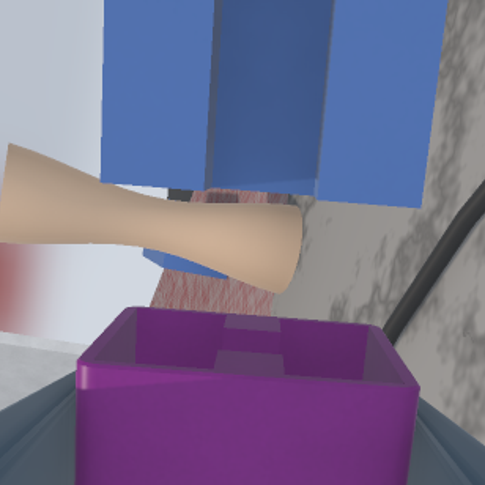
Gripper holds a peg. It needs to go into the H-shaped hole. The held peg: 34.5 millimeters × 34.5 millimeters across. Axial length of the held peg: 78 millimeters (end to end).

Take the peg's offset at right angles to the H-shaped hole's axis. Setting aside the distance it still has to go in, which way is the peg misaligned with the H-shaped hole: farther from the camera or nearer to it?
Nearer

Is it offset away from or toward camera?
Toward
